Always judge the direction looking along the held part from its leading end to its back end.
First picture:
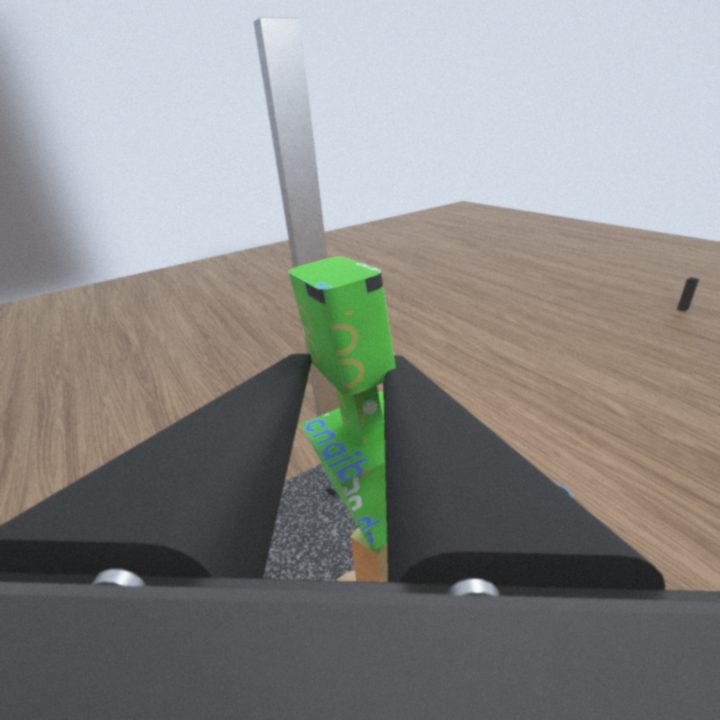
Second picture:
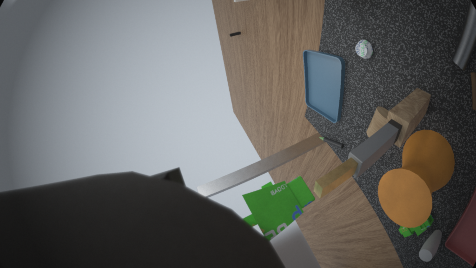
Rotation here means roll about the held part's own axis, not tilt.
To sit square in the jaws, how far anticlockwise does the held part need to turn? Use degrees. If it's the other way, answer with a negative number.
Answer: 27.7

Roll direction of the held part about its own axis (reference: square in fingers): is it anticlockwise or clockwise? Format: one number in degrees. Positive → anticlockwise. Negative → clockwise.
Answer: -27.7
